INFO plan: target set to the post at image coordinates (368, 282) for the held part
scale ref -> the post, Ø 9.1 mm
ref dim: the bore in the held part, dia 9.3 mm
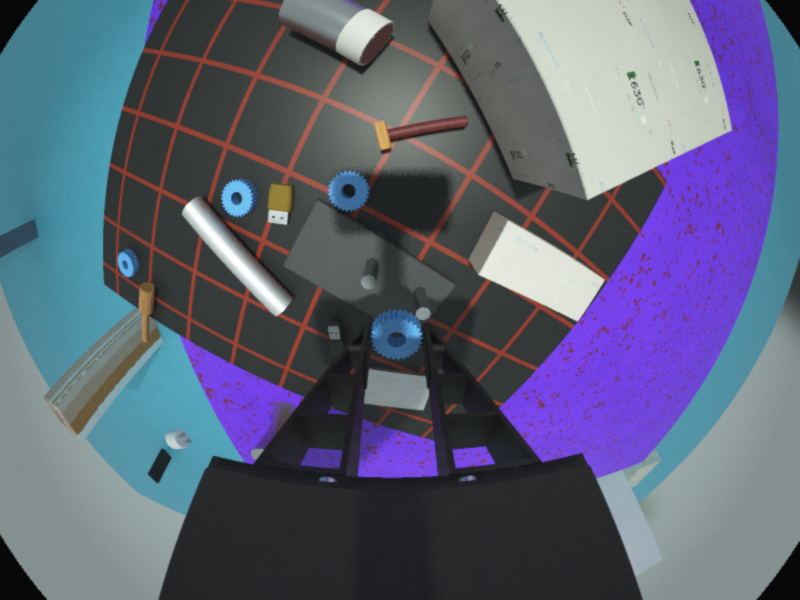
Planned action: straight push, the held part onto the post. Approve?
Not yet. Shift the held part 17.8 mm left and 12.2 mm toward the camera. Then push it straight on.
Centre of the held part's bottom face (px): [396, 330]
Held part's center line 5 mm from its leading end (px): [396, 335]
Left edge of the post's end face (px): [360, 281]
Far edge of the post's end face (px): [368, 289]
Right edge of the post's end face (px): [376, 283]
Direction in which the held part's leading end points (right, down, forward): [-0.02, -0.46, 0.89]
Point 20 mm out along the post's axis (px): [365, 298]
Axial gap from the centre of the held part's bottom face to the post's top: 29.4 mm
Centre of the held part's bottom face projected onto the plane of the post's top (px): [396, 303]
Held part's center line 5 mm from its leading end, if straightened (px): [396, 335]
